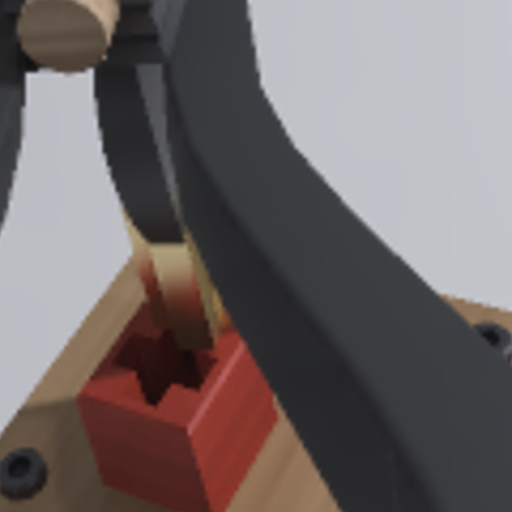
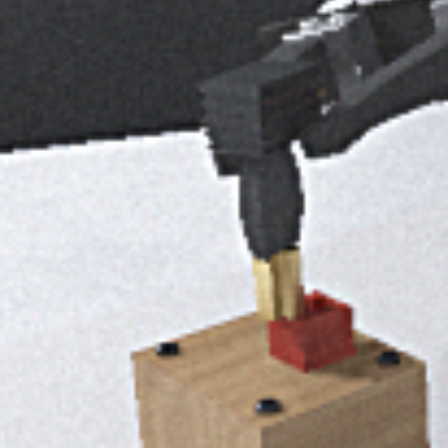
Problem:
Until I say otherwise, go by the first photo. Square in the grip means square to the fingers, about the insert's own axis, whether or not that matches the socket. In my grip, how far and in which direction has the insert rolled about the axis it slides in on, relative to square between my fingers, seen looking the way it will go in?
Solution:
13.0° clockwise
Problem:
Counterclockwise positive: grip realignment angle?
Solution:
+13.0°
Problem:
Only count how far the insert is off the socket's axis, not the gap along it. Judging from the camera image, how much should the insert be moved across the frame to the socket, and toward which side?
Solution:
5.0 mm toward the left
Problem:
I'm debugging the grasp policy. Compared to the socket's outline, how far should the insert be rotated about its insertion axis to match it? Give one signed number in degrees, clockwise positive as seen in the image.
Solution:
20.2°
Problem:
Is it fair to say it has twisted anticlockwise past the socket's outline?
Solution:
Yes
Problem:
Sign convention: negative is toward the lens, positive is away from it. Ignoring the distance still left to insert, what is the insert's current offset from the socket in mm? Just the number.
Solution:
3.9
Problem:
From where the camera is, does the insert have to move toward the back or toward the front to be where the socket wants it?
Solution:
front
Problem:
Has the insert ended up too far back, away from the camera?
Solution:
Yes
